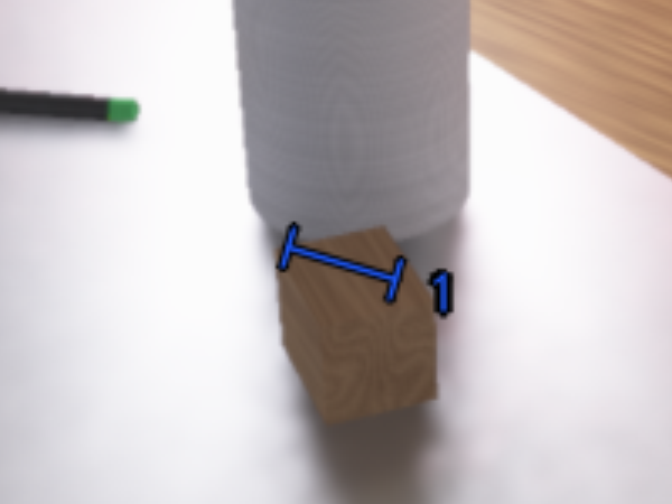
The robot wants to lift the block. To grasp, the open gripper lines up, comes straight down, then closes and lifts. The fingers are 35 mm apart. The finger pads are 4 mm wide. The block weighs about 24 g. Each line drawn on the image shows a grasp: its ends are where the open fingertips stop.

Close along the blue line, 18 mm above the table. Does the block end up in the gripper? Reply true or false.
false
